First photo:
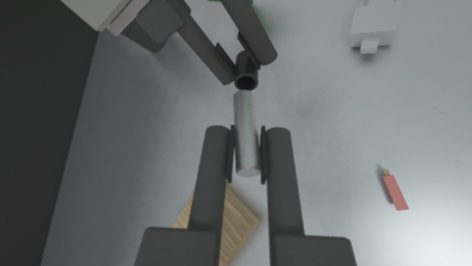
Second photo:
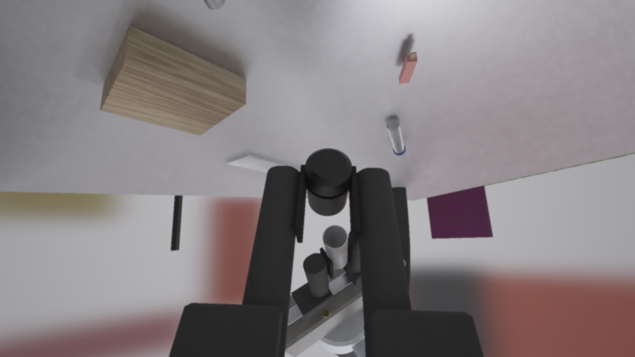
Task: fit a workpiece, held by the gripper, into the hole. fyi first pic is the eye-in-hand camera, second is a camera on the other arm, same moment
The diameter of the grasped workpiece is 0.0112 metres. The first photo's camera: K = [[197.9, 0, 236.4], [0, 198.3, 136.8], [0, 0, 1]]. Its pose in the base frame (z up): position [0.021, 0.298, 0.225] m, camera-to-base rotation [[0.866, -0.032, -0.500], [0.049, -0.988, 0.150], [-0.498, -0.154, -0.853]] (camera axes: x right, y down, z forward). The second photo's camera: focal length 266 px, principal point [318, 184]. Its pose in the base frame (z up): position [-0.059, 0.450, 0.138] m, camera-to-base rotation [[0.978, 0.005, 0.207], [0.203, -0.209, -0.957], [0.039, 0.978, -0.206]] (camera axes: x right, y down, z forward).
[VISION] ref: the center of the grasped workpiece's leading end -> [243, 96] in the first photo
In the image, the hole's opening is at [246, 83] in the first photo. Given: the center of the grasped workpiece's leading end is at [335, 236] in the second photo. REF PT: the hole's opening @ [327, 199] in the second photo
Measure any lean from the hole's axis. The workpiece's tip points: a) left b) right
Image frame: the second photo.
a

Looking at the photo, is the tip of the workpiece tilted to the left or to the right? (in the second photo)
To the left.

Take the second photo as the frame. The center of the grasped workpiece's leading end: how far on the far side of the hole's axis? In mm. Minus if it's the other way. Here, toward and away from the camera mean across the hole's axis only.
-7.9

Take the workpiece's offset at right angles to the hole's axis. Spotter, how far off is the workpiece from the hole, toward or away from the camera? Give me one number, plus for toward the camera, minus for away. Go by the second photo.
+7.9 mm

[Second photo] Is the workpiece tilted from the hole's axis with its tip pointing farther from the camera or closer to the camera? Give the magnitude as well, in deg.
closer, 3.1°

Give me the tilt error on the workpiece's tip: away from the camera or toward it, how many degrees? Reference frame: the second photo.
Toward the camera, 3.1°

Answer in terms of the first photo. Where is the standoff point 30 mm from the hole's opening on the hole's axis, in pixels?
[244, 123]

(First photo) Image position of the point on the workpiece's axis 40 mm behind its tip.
[248, 167]

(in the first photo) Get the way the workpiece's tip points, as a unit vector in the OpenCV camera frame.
[-0.04, -0.85, 0.52]

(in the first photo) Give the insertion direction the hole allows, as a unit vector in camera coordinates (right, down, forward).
[0.05, -0.85, 0.52]

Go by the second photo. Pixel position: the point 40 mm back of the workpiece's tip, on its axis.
[337, 258]

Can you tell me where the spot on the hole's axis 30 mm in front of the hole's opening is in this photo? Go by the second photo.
[325, 228]

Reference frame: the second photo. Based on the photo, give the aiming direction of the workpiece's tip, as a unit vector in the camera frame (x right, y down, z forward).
[-0.09, -0.48, -0.87]

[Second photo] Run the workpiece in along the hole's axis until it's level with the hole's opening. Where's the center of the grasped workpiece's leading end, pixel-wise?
[337, 218]

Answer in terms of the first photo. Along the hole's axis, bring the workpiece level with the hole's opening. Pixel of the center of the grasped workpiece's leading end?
[244, 71]

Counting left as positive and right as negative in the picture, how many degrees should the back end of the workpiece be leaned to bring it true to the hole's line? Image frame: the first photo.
5.3°
